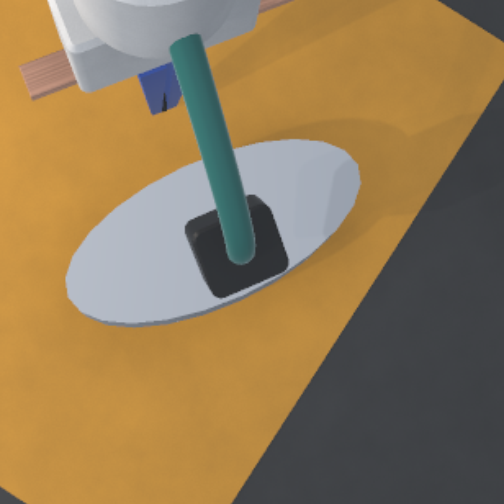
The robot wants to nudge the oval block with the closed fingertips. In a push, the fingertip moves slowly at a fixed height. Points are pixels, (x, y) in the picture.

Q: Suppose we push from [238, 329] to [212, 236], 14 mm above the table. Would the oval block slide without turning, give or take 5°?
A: Yes
